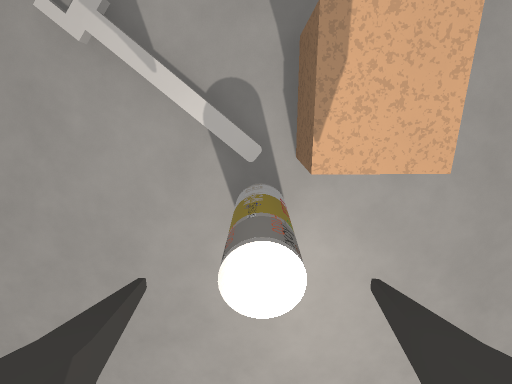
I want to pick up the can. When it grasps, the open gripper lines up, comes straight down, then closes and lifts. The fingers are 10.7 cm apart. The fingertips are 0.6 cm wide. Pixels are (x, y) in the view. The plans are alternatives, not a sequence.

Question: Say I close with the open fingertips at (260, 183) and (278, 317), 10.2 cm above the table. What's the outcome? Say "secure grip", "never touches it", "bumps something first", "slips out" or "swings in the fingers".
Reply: secure grip

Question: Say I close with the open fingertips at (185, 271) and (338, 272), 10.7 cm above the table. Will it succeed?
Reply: Yes.

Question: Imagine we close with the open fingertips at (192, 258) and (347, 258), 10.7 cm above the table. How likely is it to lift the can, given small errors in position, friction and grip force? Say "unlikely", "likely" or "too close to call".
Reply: likely

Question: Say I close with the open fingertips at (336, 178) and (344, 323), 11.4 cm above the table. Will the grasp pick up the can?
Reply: No.

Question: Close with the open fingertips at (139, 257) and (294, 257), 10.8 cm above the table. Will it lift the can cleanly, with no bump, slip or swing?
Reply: No

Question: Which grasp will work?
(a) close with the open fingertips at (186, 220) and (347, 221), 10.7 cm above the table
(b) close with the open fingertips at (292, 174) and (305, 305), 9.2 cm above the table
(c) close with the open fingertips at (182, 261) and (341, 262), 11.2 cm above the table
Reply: (c)

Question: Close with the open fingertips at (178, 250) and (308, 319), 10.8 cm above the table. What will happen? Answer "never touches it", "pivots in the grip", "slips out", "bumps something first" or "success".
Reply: slips out

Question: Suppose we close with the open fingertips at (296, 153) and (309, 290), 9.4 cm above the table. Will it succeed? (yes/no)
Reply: no

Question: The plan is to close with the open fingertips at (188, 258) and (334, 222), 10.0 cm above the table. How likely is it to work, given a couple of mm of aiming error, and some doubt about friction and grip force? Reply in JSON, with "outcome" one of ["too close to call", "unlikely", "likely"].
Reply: {"outcome": "likely"}
